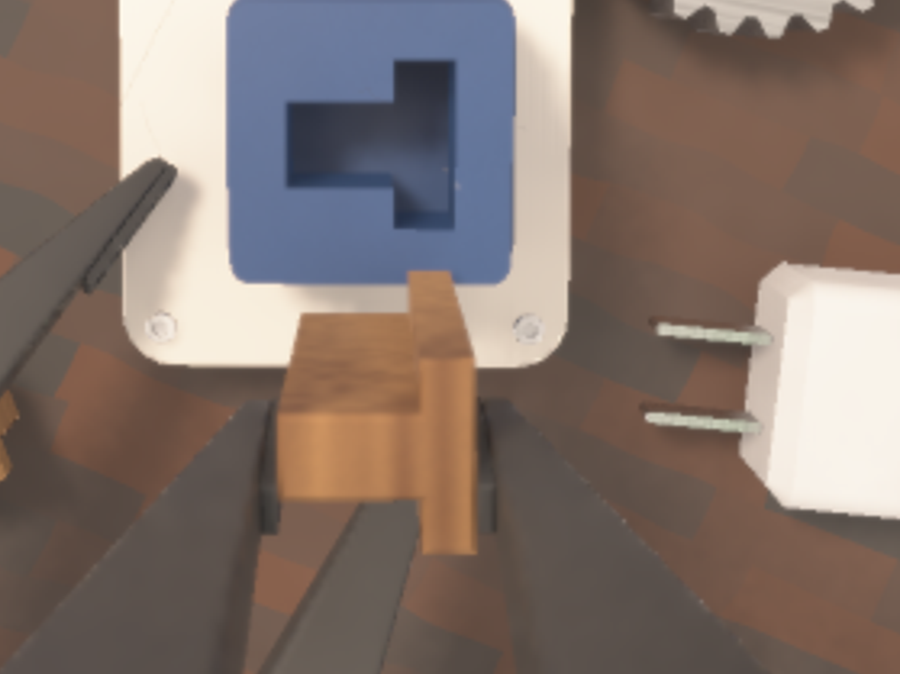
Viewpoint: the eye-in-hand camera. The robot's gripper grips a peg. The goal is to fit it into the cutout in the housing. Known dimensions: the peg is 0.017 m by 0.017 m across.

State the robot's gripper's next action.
Shift the peg 23.0 mm toward the top of the picture. Then push it straight in.

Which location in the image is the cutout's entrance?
(370, 144)

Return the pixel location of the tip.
(375, 344)

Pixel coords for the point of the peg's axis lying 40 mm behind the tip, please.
(376, 438)

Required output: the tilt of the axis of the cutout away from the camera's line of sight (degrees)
5°

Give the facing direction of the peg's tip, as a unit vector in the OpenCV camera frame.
[0.03, -0.08, 1.00]

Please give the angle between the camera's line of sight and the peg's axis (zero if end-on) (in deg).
12°

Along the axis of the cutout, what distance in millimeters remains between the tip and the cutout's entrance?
Unclear from nearly end-on: roughly 0 to 4 mm. A look from the side would help.

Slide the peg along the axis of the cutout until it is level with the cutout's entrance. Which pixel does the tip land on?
(375, 344)

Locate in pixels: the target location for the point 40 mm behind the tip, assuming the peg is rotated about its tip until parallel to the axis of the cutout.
(376, 438)
